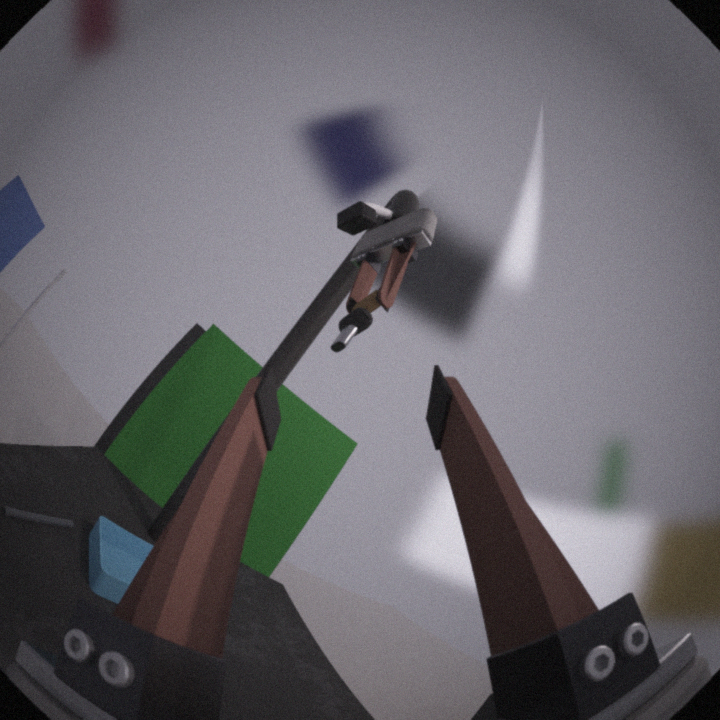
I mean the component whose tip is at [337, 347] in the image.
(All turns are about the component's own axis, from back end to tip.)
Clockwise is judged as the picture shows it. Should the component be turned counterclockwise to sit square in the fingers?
no
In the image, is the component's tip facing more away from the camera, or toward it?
toward
